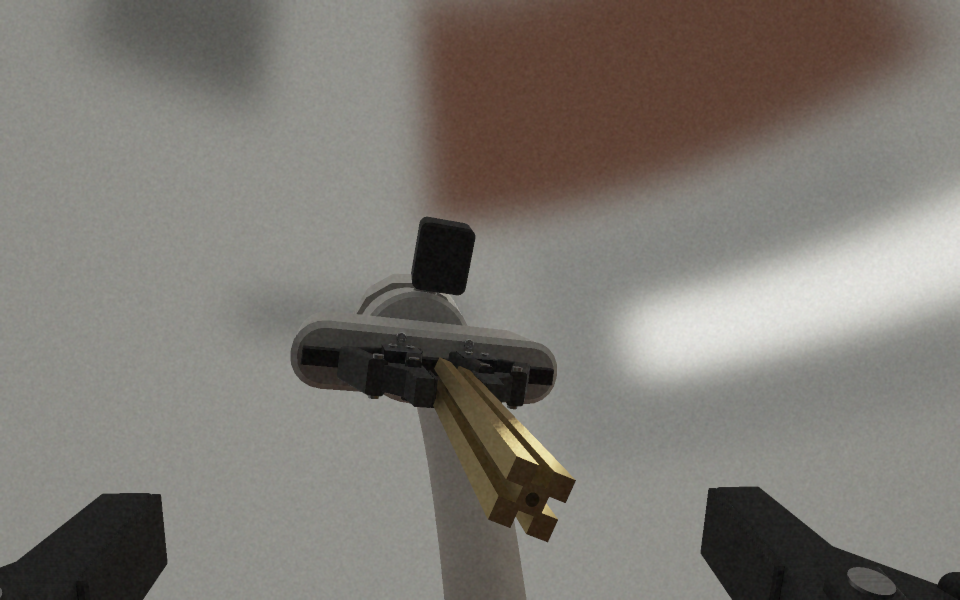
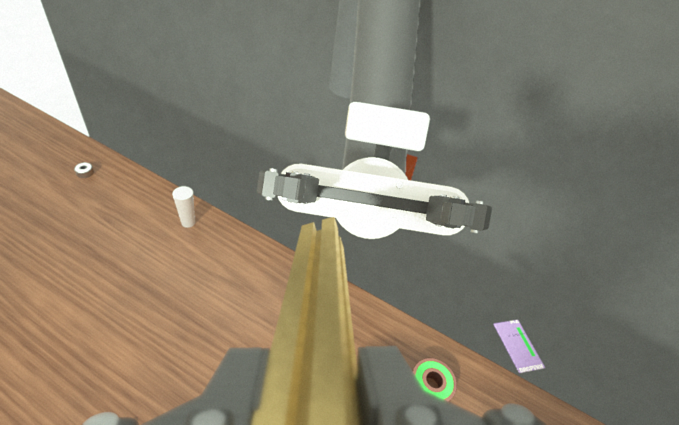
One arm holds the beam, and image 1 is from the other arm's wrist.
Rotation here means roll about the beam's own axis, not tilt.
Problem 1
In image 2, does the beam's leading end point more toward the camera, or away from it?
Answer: away
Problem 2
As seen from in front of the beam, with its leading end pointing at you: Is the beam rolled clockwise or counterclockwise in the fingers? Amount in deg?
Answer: clockwise, 17.7°
